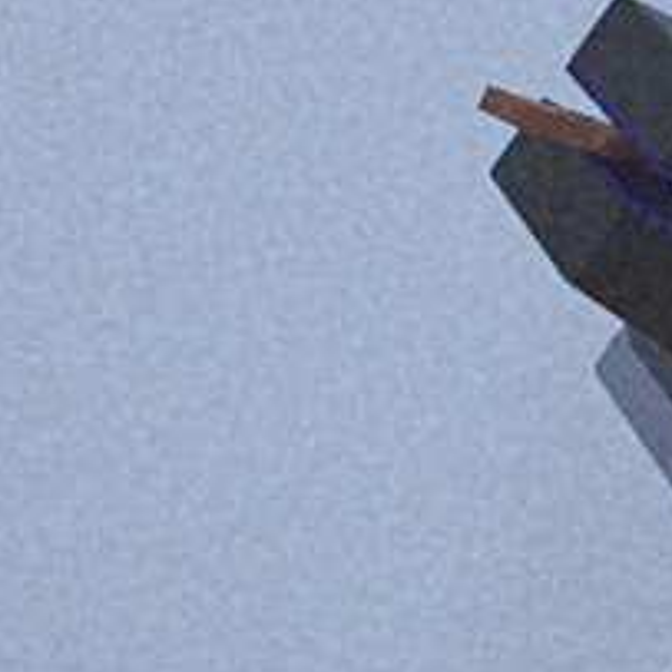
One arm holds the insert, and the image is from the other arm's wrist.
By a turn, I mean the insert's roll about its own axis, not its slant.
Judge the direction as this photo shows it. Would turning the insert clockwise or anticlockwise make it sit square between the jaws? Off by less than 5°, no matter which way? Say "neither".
Clockwise

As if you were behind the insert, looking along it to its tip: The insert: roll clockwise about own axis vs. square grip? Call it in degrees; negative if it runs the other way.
13

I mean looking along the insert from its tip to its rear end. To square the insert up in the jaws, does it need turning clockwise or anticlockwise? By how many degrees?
Clockwise, 13°
